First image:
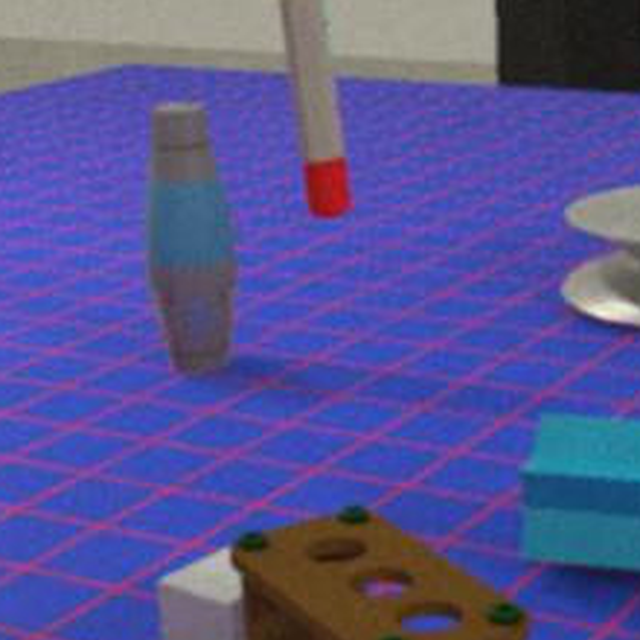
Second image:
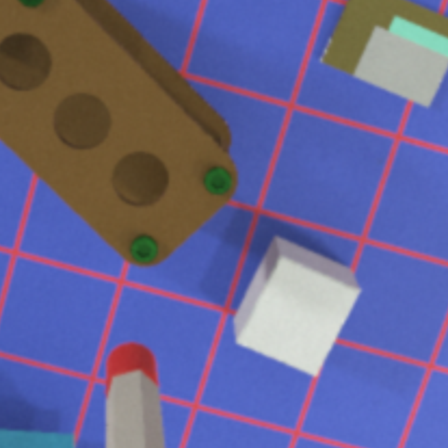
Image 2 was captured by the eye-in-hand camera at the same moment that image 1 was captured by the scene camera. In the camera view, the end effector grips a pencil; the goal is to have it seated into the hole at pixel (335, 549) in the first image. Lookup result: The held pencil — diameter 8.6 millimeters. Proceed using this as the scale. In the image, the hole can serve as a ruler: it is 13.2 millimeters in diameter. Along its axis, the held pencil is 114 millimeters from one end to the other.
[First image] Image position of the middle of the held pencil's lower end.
(330, 214)
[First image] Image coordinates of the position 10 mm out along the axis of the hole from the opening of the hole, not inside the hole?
(333, 504)
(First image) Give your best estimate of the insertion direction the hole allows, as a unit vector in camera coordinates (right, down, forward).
[0.02, 0.94, 0.35]
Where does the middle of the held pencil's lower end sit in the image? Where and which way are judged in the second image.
(130, 363)
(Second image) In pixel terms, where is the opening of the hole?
(140, 179)
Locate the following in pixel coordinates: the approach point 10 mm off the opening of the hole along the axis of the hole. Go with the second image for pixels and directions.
(138, 191)
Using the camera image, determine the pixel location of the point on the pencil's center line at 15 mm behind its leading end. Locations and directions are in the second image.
(133, 404)
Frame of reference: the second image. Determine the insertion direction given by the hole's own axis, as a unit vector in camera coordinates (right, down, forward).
[-0.01, -0.22, 0.98]
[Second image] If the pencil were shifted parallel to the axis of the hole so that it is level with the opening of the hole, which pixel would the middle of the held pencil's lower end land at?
(147, 239)
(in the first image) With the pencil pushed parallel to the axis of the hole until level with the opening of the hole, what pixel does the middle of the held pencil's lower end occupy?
(348, 522)
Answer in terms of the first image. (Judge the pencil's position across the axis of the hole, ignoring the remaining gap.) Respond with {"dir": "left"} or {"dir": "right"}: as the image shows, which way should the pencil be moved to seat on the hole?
{"dir": "left"}
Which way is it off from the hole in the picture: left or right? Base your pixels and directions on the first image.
Right
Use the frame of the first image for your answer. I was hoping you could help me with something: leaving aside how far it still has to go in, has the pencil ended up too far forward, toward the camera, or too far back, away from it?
back
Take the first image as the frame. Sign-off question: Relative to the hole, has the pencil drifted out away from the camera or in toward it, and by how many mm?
Out away from the camera, 14.3 mm
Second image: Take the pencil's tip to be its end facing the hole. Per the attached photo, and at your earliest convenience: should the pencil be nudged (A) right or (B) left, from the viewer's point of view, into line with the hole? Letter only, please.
B
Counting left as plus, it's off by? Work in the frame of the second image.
-3.7 mm
